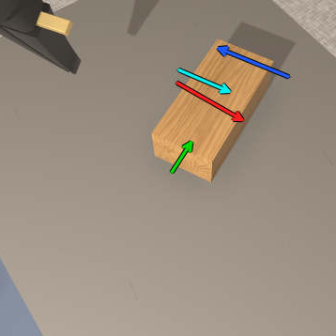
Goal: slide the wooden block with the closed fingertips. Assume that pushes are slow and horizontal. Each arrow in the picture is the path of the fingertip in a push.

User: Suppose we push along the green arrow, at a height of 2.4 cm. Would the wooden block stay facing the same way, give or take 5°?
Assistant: Yes.
